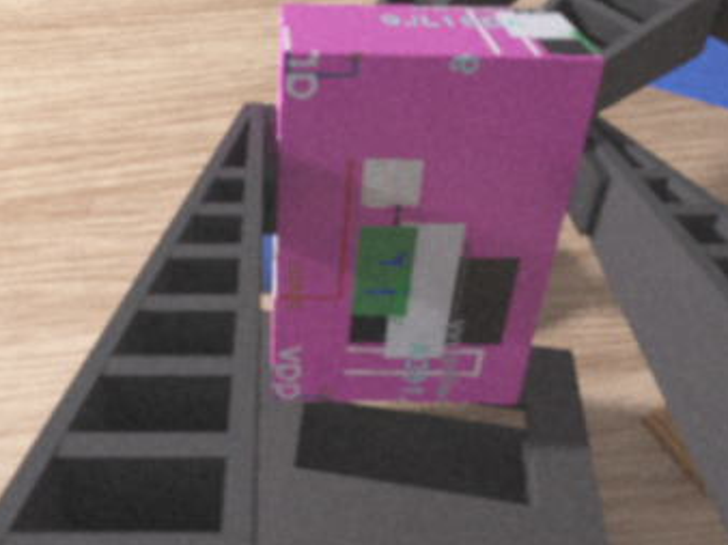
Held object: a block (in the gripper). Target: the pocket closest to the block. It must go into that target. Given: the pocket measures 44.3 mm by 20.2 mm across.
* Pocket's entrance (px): (414, 433)
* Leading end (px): (386, 360)
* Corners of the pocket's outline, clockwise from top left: (307, 371), (526, 402), (539, 507), (293, 467)
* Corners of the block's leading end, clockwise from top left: (272, 321), (487, 324), (516, 404), (271, 401)
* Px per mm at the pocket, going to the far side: 4.9
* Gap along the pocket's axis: 13.7 mm
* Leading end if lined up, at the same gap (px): (421, 394)
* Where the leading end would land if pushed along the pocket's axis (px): (381, 399)
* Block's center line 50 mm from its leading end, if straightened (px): (412, 164)
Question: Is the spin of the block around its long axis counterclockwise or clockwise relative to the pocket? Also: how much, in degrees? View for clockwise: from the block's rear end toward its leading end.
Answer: Counterclockwise, 10 deg
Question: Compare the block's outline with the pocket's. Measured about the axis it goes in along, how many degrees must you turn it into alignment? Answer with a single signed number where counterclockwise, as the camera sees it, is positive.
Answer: -10 degrees
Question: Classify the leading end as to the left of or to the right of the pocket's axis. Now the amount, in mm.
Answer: Left, 7.2 mm
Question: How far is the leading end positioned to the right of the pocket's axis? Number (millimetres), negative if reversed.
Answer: -7.2
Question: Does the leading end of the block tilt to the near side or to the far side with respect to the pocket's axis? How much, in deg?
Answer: Near side, 10 deg
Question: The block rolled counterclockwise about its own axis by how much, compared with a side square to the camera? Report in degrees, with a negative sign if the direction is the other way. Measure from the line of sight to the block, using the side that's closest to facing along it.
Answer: +14
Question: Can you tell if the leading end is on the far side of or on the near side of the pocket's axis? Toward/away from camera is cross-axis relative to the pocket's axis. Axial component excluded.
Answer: Far side
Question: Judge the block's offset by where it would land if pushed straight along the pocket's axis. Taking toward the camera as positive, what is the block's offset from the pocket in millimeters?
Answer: -5.3 mm
